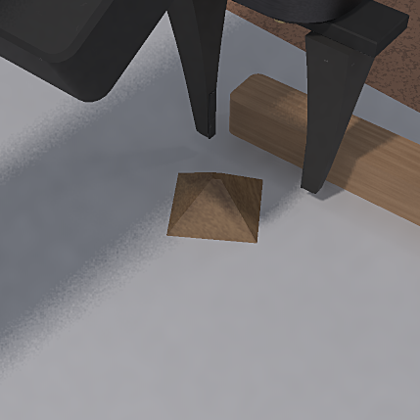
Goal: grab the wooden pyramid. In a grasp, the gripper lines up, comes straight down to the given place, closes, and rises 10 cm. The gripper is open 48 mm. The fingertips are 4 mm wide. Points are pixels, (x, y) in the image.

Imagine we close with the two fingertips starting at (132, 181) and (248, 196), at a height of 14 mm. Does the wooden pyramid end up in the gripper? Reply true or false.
false
